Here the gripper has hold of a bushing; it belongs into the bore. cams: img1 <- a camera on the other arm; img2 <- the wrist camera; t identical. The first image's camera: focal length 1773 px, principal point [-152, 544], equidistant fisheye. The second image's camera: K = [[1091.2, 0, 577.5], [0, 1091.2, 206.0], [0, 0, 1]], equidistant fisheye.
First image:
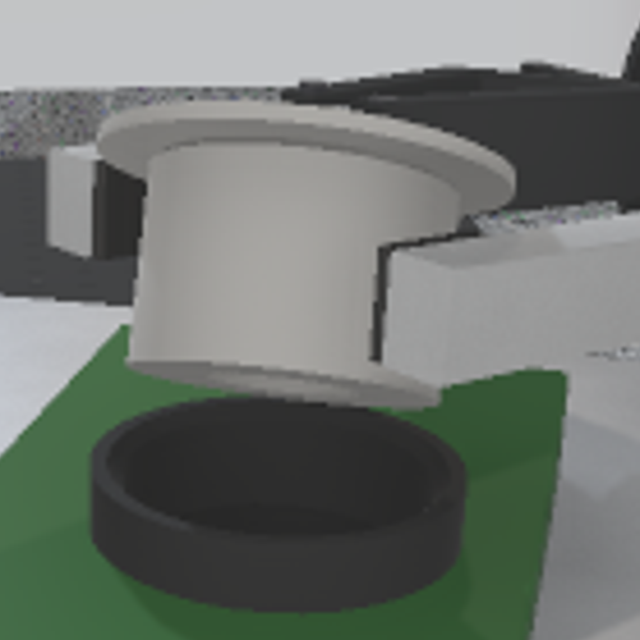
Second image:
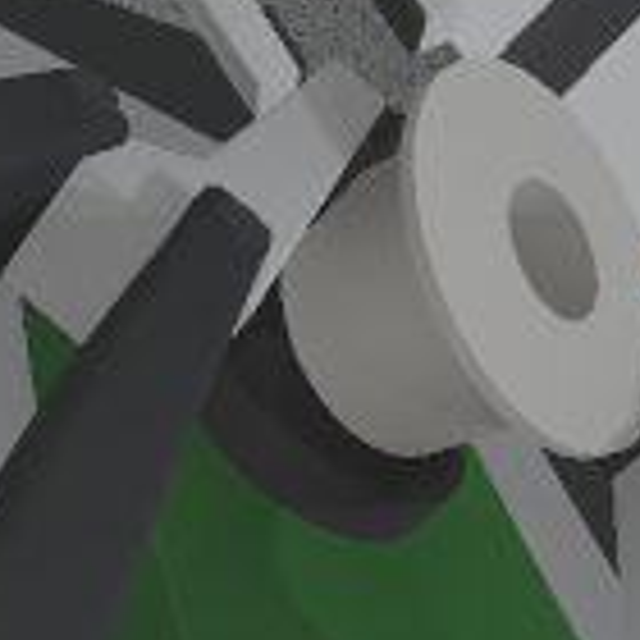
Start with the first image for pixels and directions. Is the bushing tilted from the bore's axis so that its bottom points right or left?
left

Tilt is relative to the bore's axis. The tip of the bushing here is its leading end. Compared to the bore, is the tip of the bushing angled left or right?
Left.

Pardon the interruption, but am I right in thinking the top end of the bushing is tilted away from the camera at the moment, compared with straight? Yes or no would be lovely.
Yes

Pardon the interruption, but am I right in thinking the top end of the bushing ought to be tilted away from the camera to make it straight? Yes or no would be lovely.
No

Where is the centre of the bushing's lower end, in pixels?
[282, 385]

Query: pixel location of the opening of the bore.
[279, 462]

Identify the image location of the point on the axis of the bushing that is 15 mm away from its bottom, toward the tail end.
[296, 260]

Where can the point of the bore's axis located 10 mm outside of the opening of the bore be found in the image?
[282, 384]

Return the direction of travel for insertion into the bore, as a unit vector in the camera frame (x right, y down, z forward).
[0.06, 0.90, 0.43]

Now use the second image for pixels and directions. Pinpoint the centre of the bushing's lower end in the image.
[385, 319]

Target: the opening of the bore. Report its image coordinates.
[339, 368]

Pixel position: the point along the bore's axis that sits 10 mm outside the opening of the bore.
[386, 319]

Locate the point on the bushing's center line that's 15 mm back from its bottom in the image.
[473, 283]

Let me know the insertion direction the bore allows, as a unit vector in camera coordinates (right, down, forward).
[-0.69, 0.70, 0.19]

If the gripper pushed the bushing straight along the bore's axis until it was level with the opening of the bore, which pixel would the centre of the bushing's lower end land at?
[339, 368]

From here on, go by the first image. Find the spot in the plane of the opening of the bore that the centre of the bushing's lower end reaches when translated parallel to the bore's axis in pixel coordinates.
[279, 463]

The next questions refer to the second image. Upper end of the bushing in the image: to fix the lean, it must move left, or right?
left
